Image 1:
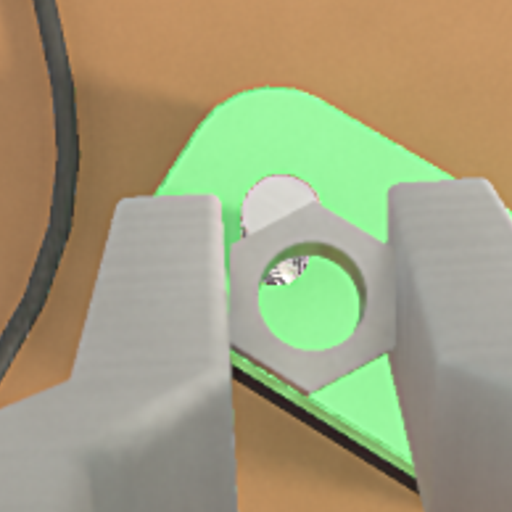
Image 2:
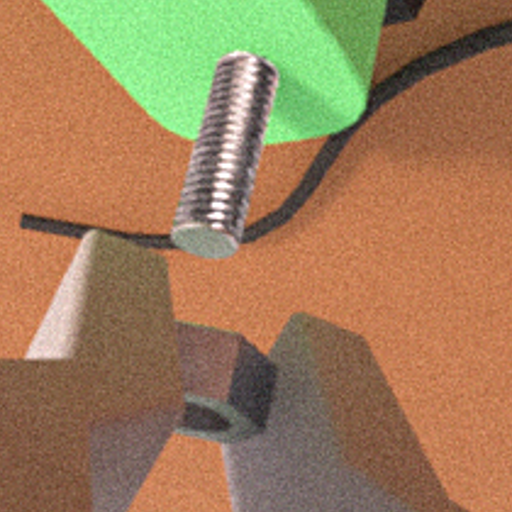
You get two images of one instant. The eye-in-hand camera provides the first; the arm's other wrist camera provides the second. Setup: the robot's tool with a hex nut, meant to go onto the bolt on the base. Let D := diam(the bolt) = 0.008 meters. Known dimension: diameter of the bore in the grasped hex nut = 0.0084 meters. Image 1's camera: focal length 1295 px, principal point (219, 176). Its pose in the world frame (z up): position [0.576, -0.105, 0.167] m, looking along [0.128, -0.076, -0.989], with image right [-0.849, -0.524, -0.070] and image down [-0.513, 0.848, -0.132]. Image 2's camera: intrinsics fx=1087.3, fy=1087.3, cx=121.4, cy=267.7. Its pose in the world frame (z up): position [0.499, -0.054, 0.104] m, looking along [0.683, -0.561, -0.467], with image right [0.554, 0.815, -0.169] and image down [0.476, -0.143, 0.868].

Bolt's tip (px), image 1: (281, 212)
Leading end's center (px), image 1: (308, 306)
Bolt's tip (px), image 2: (203, 243)
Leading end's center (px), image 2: (203, 349)
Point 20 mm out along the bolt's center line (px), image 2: (161, 410)
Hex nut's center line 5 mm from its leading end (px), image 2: (191, 398)
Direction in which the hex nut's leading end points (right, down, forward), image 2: [0.25, -0.88, 0.41]
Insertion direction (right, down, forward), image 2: [0.25, -0.88, 0.41]
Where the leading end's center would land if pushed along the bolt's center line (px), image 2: (239, 203)
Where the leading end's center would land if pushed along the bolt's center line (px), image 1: (299, 327)

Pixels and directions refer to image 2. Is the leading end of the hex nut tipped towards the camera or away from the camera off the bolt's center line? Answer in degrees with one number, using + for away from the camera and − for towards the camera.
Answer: 0

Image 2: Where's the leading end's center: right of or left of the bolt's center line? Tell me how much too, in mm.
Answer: Right, 3 mm

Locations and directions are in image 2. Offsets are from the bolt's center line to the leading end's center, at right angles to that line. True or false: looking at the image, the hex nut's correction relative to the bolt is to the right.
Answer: False

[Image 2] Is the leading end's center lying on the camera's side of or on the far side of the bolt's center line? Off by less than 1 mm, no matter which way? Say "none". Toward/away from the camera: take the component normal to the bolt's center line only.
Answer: Camera's side

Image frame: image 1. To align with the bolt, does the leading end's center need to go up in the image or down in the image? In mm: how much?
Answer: Up, 11 mm

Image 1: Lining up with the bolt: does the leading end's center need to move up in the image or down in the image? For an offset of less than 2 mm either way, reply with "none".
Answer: Up
